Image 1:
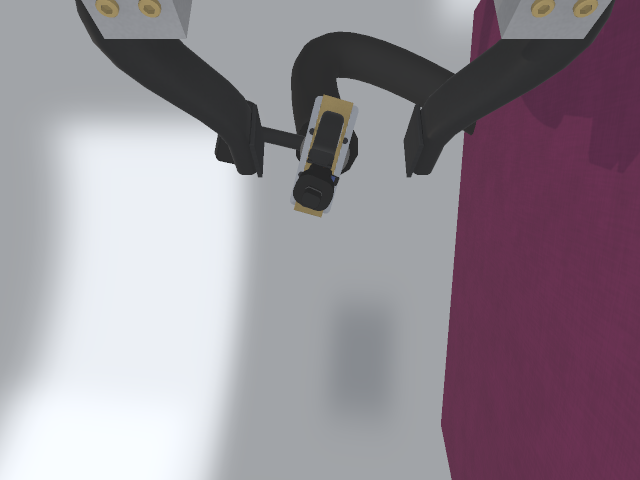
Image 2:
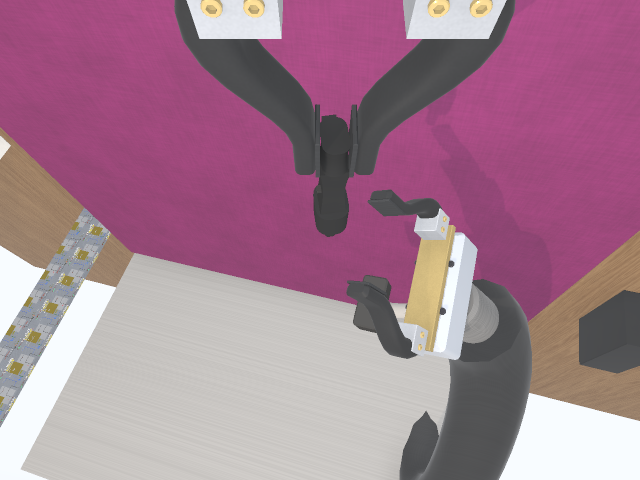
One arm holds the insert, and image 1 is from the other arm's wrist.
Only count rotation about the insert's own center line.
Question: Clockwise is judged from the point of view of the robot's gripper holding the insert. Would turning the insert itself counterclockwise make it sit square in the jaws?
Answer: no
